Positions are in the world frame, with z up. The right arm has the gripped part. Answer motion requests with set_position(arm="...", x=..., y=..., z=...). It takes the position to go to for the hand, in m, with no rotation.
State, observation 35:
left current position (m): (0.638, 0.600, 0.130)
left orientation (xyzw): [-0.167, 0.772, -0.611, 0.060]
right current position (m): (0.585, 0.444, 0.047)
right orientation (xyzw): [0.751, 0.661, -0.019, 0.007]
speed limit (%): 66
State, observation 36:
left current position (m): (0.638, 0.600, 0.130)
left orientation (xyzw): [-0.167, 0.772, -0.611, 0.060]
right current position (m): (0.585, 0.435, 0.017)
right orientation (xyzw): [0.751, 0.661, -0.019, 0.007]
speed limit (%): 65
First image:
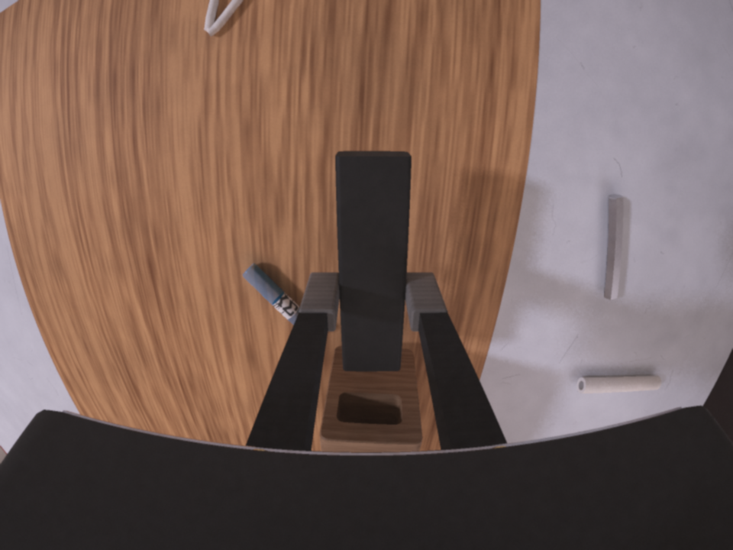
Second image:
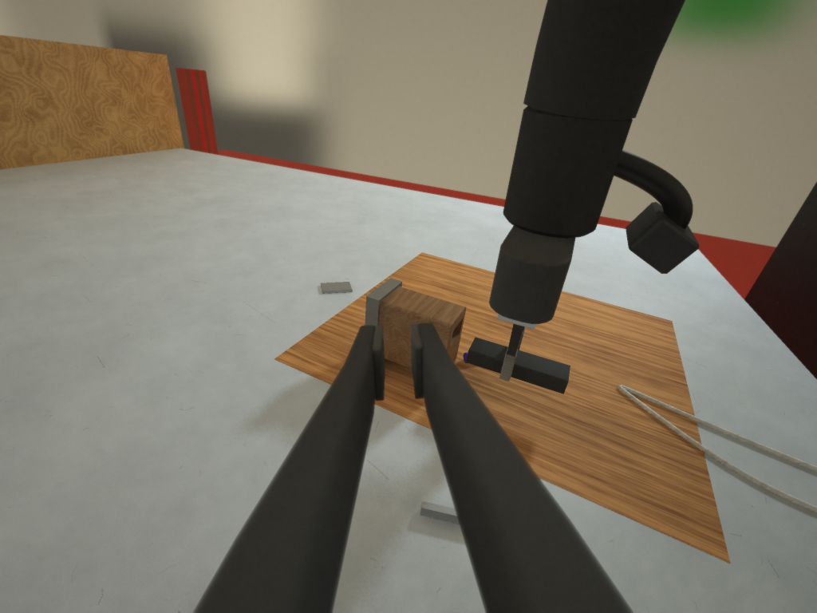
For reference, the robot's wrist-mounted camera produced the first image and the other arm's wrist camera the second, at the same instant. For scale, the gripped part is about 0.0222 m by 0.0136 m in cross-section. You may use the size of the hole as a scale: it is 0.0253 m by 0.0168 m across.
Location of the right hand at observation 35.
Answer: (0.585, 0.444, 0.047)

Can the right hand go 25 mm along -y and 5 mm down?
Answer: set_position(arm="right", x=0.585, y=0.410, z=0.012)
